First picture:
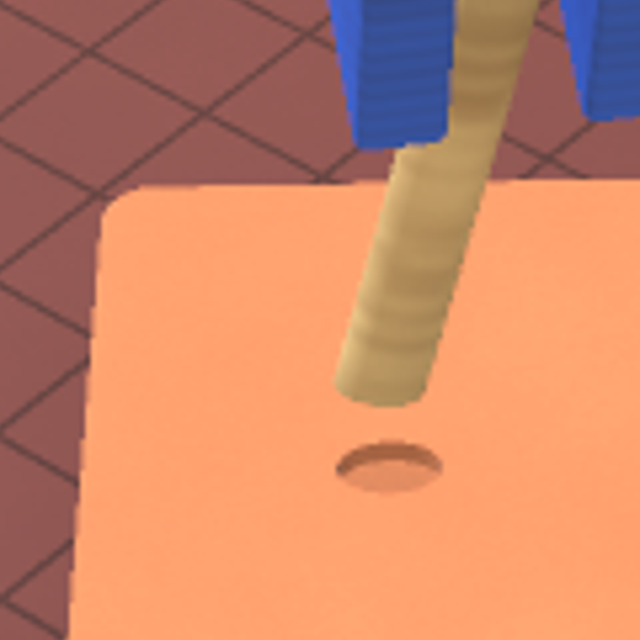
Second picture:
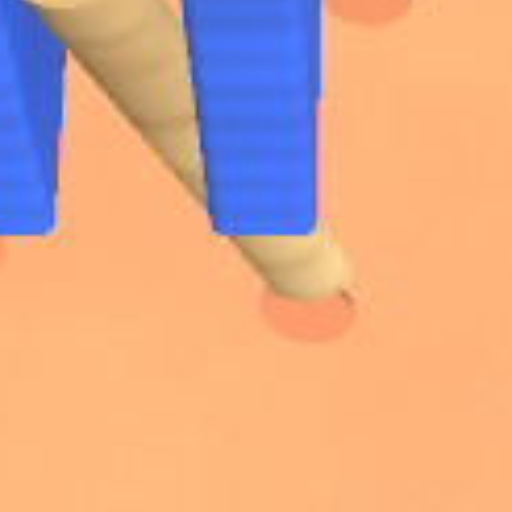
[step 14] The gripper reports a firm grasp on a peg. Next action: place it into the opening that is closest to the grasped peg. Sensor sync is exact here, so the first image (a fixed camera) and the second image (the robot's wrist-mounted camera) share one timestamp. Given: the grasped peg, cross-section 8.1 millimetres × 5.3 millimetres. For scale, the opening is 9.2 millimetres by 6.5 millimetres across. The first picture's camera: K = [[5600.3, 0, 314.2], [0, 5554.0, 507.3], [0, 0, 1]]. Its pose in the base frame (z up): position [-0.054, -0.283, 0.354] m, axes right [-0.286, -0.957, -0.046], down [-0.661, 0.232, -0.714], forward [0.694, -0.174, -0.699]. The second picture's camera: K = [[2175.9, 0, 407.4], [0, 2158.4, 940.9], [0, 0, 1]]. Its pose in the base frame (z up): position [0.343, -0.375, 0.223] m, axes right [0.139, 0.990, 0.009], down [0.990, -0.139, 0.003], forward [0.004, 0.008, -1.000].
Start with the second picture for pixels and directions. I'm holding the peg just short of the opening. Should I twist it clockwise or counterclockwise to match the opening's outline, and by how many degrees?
Clockwise, 10 degrees.
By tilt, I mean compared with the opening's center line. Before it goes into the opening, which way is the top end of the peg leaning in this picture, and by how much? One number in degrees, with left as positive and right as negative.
13°
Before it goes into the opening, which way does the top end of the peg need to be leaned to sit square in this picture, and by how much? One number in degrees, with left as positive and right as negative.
-13°
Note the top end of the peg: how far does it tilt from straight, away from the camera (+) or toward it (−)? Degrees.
4°
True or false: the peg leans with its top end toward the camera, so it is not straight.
False
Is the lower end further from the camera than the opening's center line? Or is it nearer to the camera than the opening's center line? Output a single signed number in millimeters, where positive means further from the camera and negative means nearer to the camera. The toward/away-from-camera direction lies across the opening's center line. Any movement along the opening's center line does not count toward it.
0
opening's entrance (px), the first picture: (389, 467)
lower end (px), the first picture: (379, 385)
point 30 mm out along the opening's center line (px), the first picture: (376, 209)
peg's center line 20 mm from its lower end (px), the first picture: (428, 215)
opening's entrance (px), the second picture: (307, 309)
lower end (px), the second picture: (309, 272)
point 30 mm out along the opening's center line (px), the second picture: (293, 202)
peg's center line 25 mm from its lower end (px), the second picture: (224, 163)
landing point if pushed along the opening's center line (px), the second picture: (313, 305)
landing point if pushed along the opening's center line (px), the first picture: (384, 471)
